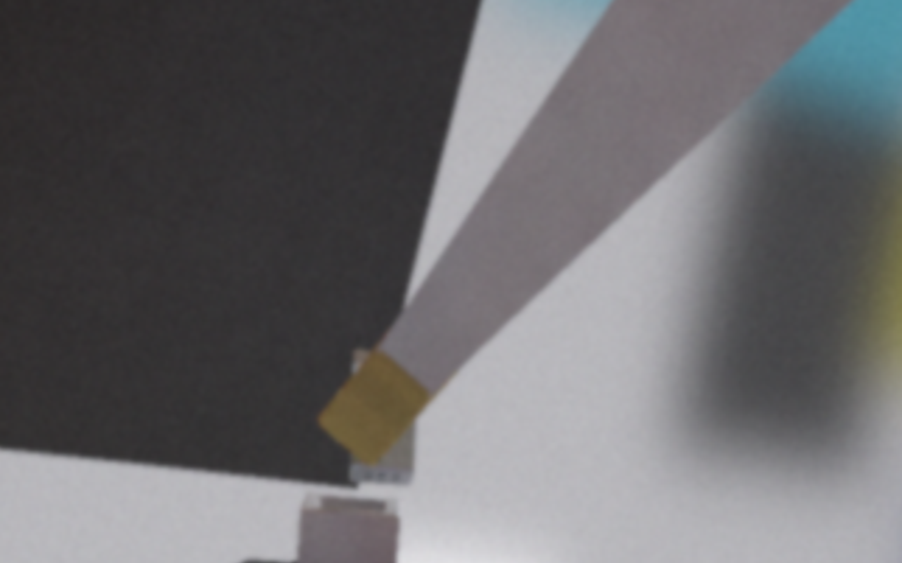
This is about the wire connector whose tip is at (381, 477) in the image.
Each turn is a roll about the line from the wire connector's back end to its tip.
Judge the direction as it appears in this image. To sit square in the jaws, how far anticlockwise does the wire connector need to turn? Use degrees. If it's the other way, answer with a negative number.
32
